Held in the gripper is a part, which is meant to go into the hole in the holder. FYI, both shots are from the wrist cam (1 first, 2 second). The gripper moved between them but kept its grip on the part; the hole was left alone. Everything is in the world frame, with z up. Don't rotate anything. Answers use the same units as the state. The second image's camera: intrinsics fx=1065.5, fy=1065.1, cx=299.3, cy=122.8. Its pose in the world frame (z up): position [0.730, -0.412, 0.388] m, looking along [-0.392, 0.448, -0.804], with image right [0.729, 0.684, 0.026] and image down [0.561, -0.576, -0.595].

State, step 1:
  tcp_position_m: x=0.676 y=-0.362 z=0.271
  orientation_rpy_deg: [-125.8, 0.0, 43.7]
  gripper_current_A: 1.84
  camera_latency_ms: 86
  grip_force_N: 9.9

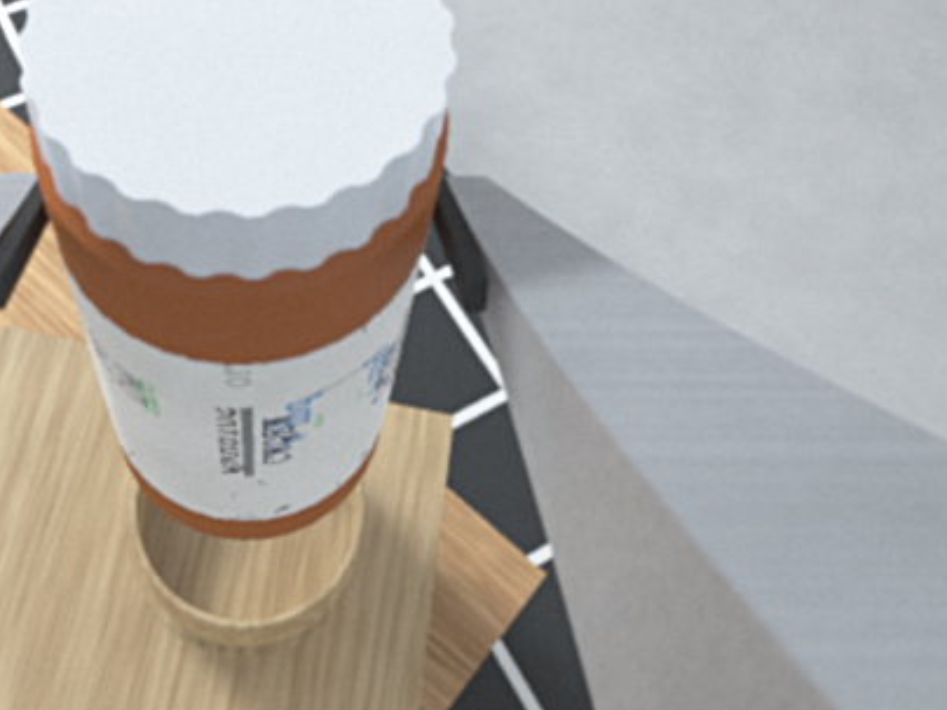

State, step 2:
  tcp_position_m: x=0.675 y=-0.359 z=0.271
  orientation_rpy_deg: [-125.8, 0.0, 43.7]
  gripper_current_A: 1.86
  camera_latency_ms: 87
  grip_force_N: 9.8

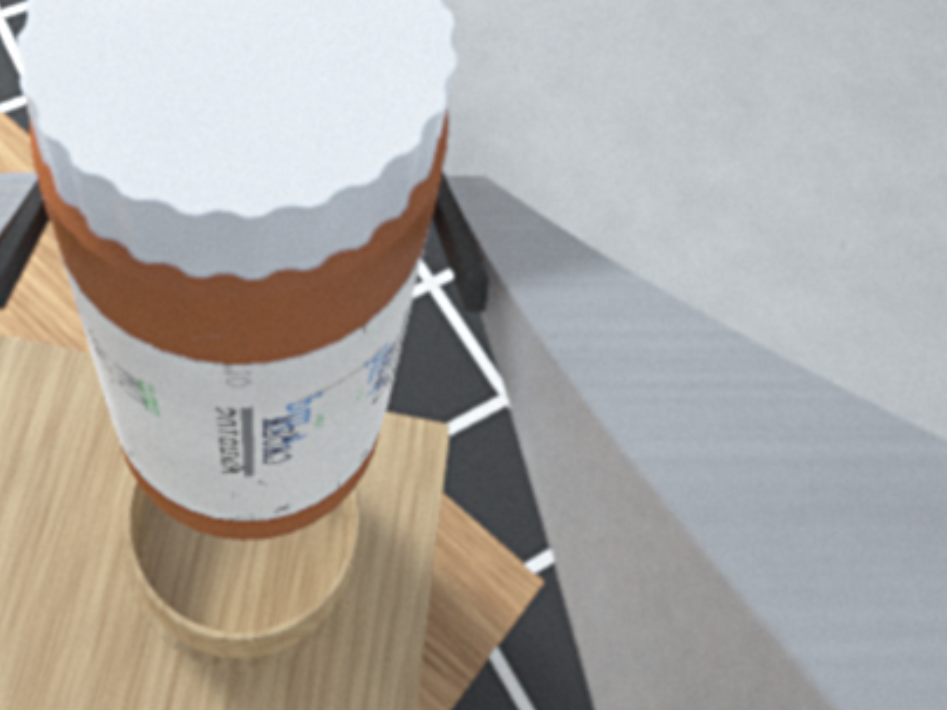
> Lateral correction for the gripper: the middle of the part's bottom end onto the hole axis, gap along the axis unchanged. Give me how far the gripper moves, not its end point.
x=-0.003 y=-0.001 z=0.000
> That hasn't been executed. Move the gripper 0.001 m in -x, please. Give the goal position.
x=0.674 y=-0.359 z=0.271
